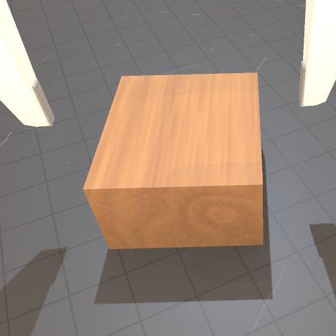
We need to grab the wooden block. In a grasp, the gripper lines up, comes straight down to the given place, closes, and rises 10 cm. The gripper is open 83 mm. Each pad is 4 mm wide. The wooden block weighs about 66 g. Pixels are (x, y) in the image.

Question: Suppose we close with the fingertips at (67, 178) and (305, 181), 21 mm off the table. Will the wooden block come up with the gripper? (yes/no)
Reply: yes
